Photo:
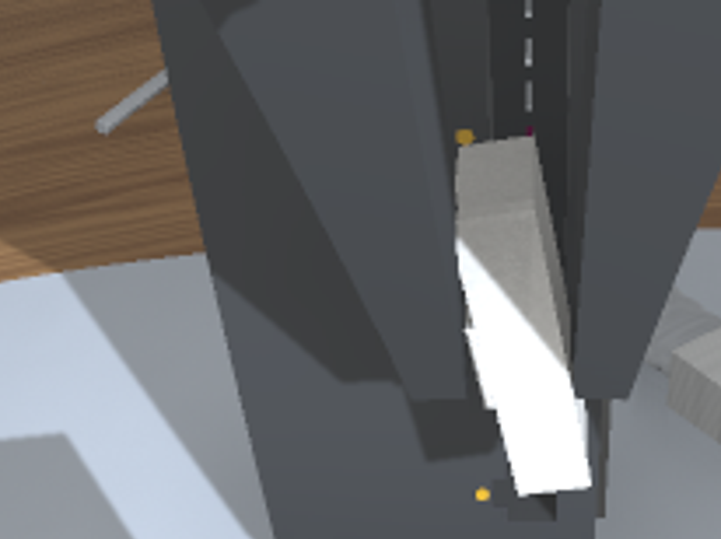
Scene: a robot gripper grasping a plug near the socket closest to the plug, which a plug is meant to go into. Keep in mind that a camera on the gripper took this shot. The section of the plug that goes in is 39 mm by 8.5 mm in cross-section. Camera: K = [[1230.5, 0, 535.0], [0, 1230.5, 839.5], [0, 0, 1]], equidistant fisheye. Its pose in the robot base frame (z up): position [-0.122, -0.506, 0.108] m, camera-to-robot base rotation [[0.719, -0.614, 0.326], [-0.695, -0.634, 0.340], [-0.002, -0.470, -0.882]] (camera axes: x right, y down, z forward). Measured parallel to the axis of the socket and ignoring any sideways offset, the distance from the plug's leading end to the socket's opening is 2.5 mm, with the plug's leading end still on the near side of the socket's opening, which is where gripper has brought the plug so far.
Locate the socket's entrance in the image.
(529, 135)
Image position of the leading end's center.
(526, 274)
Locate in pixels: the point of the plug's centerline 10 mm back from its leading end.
(526, 321)
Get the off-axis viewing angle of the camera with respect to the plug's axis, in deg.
34
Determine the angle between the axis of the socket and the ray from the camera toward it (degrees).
29
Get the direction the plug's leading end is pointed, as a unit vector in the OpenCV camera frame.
[0.00, -0.87, 0.49]
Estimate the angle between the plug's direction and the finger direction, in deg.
60
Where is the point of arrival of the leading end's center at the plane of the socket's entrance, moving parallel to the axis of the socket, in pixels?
(527, 263)
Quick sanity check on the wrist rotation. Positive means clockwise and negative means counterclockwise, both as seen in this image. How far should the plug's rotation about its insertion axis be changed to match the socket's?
10°
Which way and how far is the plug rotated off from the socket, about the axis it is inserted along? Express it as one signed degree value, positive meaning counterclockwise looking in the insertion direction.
+10°
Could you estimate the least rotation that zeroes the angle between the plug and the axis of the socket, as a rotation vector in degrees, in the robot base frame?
[1, -1, 0]
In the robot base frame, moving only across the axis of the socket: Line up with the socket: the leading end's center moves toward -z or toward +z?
+z
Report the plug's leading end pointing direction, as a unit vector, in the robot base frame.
[0.70, 0.72, -0.02]
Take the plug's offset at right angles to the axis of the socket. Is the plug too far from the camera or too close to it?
Too far from the camera, by 18.7 mm.
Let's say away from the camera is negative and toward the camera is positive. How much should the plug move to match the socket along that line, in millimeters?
+18.7 mm
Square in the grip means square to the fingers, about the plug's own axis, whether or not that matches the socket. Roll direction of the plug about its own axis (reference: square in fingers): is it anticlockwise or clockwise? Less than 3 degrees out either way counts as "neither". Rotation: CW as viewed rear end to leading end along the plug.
anticlockwise
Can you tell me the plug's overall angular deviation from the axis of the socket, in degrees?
1
